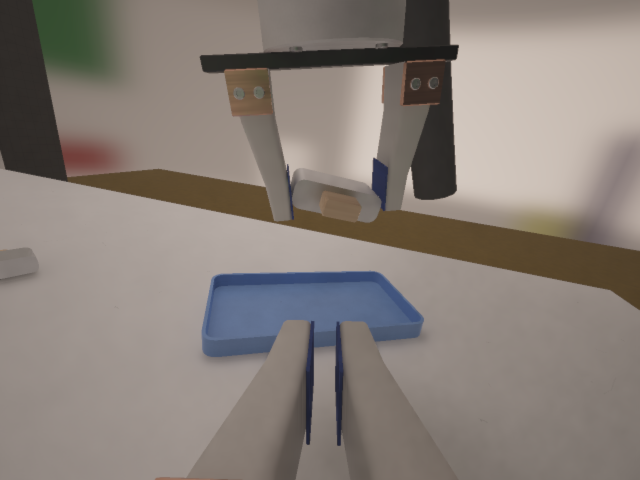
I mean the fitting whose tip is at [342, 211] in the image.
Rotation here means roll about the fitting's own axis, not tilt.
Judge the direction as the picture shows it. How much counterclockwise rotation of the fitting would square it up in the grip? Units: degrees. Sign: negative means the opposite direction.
18
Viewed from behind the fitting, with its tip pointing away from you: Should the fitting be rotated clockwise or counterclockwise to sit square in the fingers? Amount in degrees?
Clockwise, 18°
